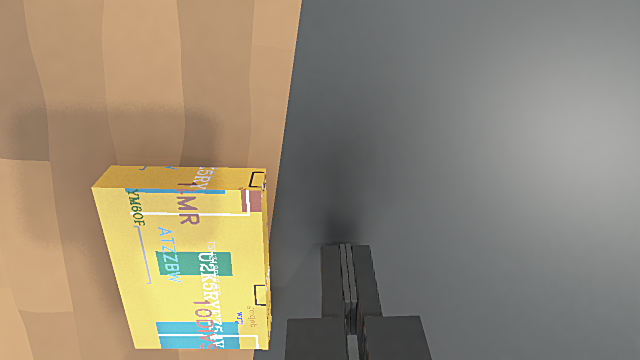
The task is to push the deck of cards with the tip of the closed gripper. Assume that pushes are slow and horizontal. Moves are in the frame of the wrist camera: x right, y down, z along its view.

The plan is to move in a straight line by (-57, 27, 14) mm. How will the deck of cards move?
It slides, and turns clockwise by about 35° (seen from above).
